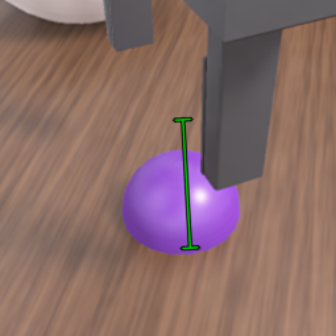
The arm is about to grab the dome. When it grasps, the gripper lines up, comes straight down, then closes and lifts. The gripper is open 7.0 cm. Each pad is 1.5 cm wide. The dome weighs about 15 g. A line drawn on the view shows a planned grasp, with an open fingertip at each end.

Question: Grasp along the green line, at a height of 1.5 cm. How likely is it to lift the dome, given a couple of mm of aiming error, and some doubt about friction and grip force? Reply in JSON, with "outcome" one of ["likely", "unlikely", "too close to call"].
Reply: {"outcome": "unlikely"}
